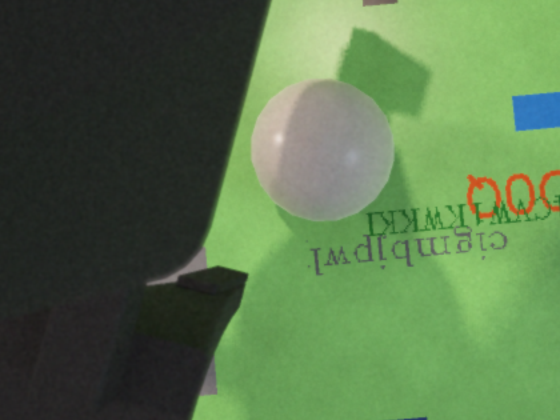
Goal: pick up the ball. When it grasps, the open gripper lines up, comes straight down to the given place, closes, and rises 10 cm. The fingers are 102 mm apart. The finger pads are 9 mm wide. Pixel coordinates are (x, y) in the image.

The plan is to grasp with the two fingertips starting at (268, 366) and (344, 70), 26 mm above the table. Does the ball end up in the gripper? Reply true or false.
true
